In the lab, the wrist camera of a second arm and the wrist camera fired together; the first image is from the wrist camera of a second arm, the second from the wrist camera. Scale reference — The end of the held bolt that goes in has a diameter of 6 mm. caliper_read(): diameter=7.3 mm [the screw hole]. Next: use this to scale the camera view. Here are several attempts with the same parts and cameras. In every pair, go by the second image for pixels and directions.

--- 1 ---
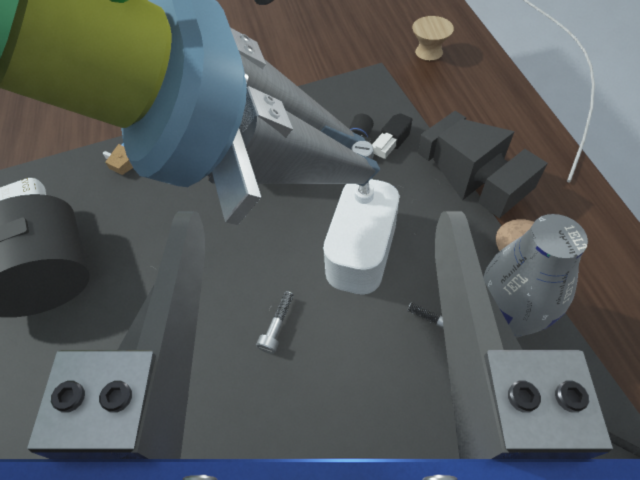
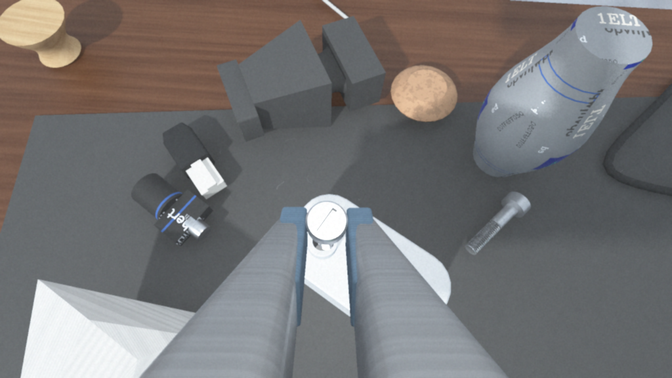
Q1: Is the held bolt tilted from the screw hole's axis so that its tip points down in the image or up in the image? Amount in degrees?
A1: up, 4 deg

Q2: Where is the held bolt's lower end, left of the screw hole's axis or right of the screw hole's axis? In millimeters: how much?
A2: right, 2 mm

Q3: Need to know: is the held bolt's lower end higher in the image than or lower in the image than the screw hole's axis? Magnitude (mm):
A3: lower, 1 mm

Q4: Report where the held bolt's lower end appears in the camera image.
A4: (326, 241)

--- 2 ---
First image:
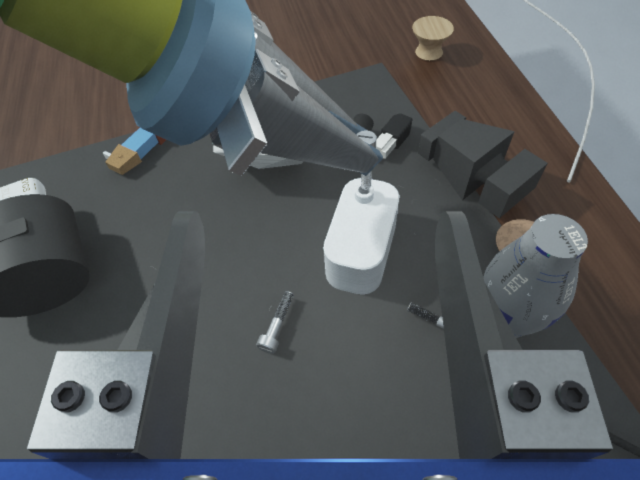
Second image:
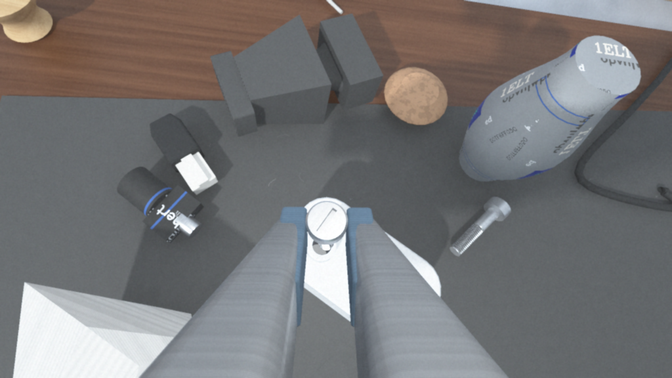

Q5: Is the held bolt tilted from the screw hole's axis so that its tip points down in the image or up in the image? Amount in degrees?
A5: 0 deg

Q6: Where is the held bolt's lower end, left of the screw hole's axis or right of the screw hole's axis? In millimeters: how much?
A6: right, 1 mm

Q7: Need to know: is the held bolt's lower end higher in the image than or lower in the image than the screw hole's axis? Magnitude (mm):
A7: higher, 1 mm

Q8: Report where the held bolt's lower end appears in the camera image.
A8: (326, 241)
